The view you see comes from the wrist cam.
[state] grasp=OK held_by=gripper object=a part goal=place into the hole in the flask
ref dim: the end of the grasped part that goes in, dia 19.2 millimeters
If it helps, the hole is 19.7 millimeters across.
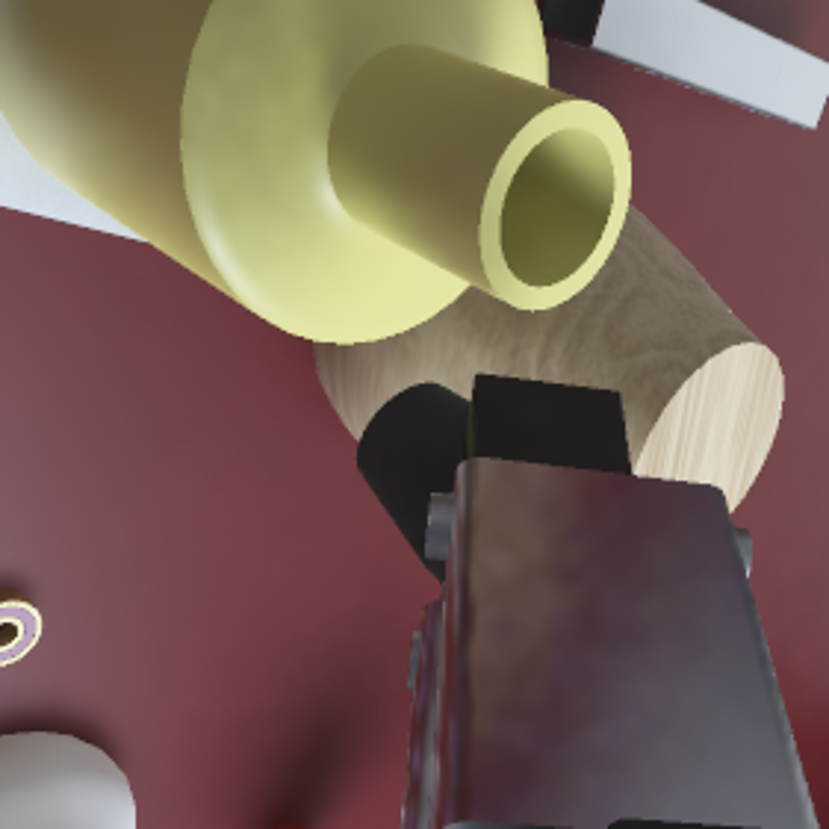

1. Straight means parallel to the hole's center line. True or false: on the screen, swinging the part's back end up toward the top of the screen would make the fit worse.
False
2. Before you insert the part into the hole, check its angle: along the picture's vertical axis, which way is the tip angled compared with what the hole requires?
Up
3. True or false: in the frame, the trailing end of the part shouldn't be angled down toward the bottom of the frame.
True
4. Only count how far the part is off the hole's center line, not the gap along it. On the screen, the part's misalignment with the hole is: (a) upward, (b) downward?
(b) downward
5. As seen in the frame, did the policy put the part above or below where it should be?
Below
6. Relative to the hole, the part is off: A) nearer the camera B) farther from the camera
A
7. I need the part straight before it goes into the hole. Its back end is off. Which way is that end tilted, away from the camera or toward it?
Away from the camera.
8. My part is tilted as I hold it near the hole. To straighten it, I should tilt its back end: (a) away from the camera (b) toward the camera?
b
